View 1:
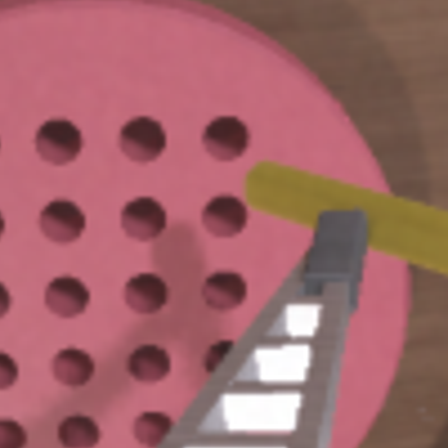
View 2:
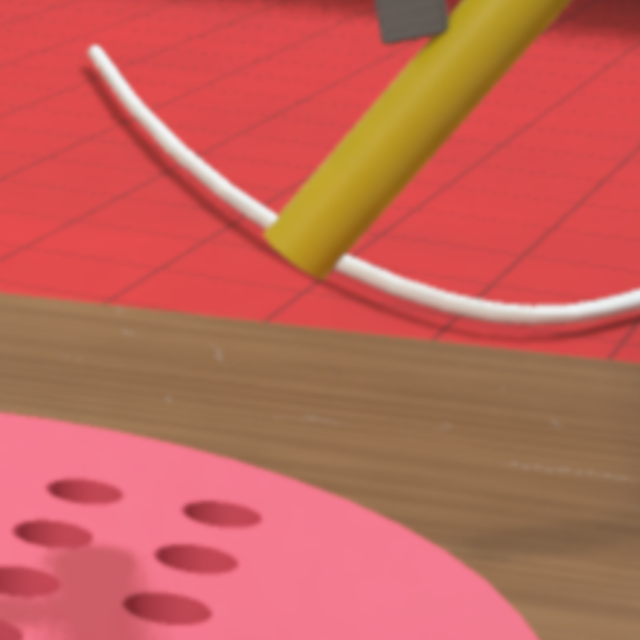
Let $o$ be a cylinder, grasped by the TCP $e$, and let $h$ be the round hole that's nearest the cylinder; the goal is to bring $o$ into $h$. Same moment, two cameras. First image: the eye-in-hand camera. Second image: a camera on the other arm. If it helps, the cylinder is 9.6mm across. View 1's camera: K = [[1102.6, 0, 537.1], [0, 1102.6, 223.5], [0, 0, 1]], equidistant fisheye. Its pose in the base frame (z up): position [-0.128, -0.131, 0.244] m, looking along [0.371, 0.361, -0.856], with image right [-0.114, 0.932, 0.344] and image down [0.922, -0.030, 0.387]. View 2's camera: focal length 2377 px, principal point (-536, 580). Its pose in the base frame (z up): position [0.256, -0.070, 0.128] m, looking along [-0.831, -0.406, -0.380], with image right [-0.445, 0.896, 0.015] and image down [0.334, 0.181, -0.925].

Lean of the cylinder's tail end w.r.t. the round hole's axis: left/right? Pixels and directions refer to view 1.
Right
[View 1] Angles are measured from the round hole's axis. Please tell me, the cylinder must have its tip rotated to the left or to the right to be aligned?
To the right.
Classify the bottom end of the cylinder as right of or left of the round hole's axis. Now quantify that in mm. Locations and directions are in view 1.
4.5 mm right
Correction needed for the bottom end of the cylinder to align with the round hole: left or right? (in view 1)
Left
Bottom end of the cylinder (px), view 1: (263, 185)
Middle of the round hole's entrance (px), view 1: (225, 138)
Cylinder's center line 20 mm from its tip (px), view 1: (335, 208)
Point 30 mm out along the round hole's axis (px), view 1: (239, 188)
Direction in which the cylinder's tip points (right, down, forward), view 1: [-0.79, -0.22, 0.57]
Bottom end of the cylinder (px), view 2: (294, 255)
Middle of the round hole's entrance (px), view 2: (221, 514)
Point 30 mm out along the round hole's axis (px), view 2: (253, 293)
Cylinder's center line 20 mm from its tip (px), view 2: (405, 128)
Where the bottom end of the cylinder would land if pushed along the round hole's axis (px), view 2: (255, 513)
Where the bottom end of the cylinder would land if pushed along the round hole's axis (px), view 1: (244, 127)
